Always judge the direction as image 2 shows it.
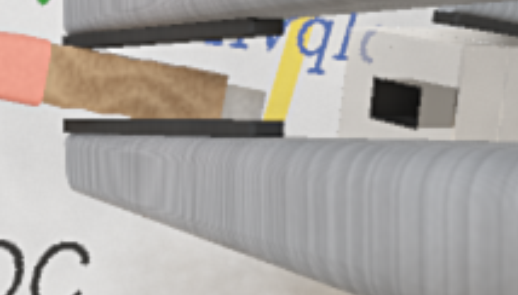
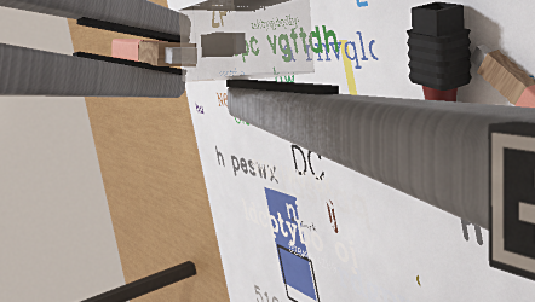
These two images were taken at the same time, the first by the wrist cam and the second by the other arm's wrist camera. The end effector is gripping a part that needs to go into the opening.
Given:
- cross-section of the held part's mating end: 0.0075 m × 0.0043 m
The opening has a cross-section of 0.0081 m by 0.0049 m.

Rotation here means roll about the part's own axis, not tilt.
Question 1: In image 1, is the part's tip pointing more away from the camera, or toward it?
away
